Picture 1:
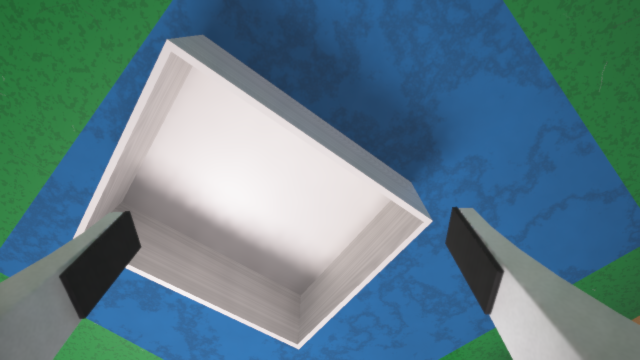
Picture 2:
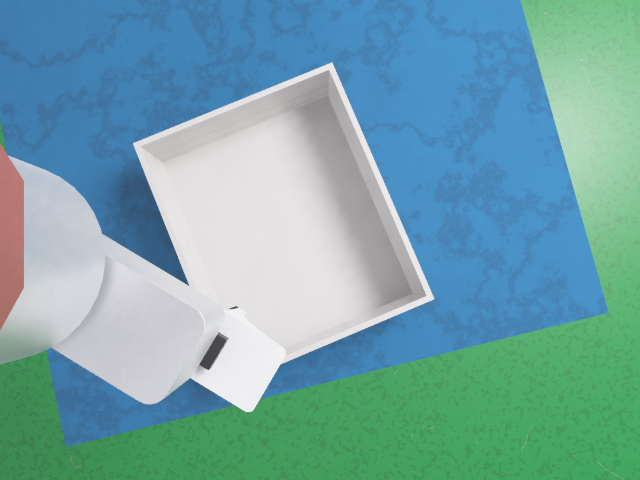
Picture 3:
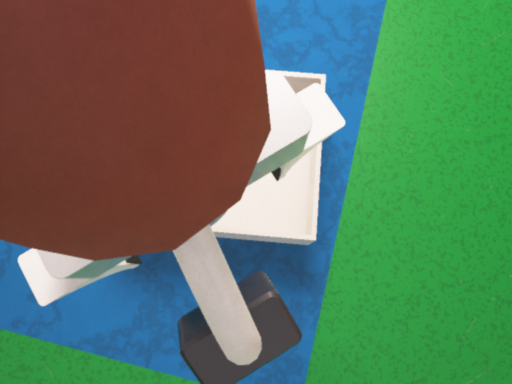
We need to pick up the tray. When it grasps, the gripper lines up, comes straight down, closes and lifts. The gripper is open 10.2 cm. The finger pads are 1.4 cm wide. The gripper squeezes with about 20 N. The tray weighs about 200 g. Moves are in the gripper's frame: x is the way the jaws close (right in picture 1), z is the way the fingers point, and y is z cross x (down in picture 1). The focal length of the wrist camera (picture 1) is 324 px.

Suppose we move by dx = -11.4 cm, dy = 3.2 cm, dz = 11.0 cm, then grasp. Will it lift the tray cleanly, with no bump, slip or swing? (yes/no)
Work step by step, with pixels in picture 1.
Open fingertips: (64, 176) and (214, 174)
Their height above the table: 3.0 cm
Way in: clear.
The fingers overlap it by 2.4 cm from their tips.
Width at the pads: 1.4 cm
Once gripped, the pads press on it head-on.
Weight: about 200 g
Center of mass: (258, 203), 9.4 cm horizontally from the middle of where it's gripped
The pads can hold that.
Answer: yes
